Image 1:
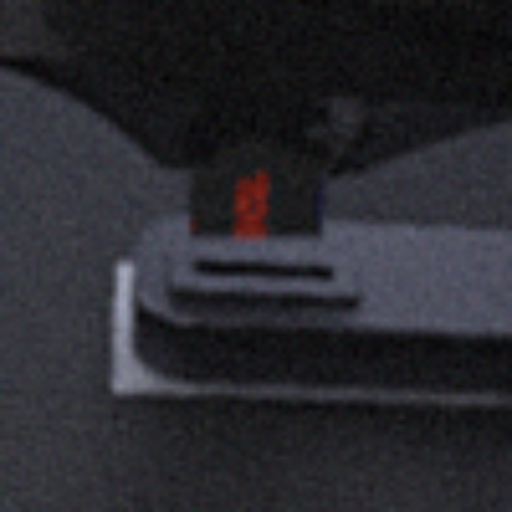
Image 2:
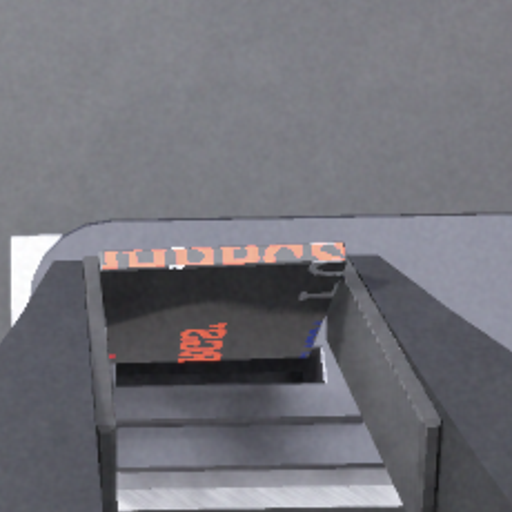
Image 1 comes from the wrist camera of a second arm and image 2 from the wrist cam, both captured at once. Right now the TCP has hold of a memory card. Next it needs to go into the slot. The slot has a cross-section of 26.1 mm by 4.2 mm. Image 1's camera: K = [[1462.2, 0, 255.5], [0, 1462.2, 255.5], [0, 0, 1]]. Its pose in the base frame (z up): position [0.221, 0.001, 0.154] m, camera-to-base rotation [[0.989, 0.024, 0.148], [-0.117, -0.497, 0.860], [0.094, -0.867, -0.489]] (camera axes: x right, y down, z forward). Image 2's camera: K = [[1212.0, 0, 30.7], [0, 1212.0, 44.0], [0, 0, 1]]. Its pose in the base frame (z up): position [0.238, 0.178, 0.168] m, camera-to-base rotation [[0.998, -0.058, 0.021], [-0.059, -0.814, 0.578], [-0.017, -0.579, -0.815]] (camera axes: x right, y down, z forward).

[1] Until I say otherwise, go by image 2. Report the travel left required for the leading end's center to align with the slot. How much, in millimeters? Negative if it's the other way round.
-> -2.4

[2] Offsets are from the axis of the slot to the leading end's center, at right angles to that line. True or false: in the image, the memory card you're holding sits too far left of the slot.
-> True

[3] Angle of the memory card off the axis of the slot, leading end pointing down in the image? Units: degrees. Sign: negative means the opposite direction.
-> +3

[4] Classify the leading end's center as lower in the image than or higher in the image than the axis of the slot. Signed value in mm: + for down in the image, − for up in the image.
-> 0.0

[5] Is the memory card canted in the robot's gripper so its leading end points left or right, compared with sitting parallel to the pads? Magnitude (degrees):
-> 3° right

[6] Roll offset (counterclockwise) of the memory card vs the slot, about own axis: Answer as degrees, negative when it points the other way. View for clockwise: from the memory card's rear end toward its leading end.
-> 0

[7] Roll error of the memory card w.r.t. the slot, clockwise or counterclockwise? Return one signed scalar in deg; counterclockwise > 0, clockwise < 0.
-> 0

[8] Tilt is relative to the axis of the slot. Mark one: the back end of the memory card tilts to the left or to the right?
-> left
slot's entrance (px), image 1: [263, 269]
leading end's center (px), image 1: [254, 236]
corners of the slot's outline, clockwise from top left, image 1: [193, 259], [332, 266], [334, 280], [193, 273]
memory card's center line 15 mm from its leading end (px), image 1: [258, 165]
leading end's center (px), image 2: [206, 352]
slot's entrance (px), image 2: [219, 366]
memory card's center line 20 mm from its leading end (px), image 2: [215, 296]
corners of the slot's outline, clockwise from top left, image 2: [114, 351], [320, 348], [325, 382], [116, 385]
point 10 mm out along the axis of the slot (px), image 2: [229, 347]
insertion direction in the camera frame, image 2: [0.01, 0.47, 0.88]
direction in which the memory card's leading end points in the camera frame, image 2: [0.08, 0.51, 0.86]
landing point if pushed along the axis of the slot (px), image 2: [199, 366]
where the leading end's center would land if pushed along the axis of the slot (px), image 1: [250, 269]

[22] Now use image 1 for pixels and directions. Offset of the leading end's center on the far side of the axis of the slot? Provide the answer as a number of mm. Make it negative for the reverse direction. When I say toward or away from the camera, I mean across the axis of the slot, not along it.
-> -0.3
